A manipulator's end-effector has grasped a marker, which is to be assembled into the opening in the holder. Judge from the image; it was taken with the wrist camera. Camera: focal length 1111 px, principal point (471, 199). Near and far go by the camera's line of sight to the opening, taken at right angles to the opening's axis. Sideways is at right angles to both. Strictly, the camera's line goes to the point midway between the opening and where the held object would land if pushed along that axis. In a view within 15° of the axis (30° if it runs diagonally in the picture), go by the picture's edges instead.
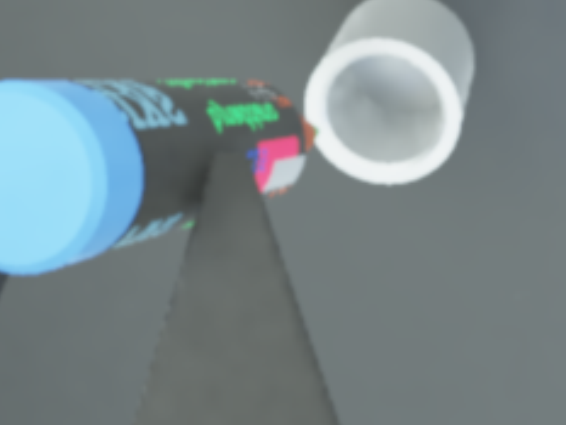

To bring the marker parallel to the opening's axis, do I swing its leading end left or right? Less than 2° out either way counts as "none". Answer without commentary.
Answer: Left
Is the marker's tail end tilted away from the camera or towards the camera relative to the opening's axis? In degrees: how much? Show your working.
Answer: Leading end at (315, 131)
50 mm back along its center line: (198, 149)
If it were straight, that would be at (237, 279)
The difference has a component of 87.9 px towards the camera
At about 6.23 px/mm, that's 87.9 / 6.23 = 14.1 mm
Its tail end leans asin(14.1 / 50) = 16° that way, so its leading end points away from the camera
So: Towards, 16°
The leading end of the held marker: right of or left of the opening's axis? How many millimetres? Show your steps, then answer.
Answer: Leading end at (315, 131), opening at (382, 113)
Gap along the axis ≈ 10.3 mm
Pushed straight in, it lands at (327, 108)
Its miss has a component of 52.1 px left
Scale that way ≈ 5.45 px/mm
Offset = 52.1 / 5.45 = 9.6 mm
So: Left, 9.6 mm
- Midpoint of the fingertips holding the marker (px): (132, 164)
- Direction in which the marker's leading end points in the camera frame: [0.17, -0.11, 0.98]
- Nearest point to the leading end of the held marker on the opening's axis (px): (373, 136)
